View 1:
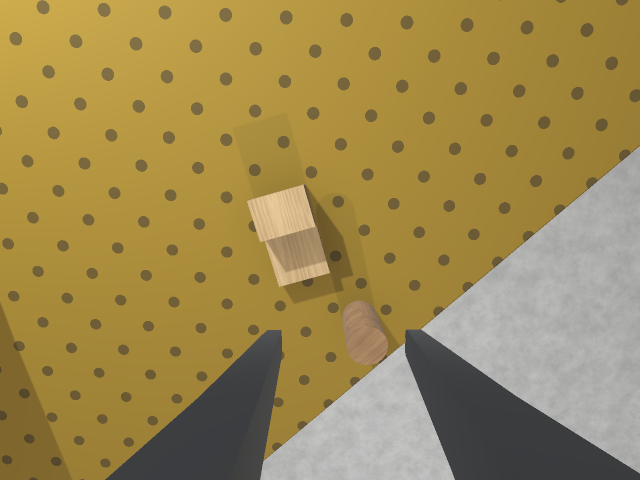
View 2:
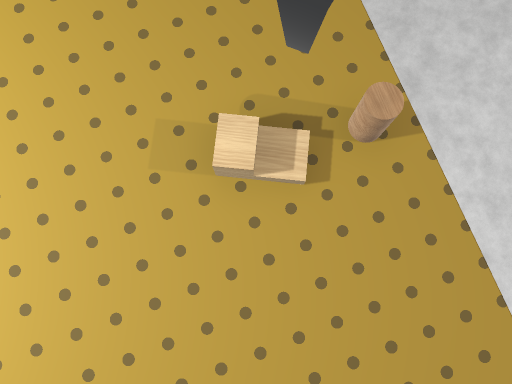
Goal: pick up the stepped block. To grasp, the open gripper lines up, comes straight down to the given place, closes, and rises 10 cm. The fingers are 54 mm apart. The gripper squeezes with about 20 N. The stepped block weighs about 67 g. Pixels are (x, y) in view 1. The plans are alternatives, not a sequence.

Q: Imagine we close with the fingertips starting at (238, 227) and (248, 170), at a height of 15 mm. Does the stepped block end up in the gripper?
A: No.

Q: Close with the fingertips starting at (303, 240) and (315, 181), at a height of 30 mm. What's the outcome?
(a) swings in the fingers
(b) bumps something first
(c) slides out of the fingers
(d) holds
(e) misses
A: c

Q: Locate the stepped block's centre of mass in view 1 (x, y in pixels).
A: (288, 226)
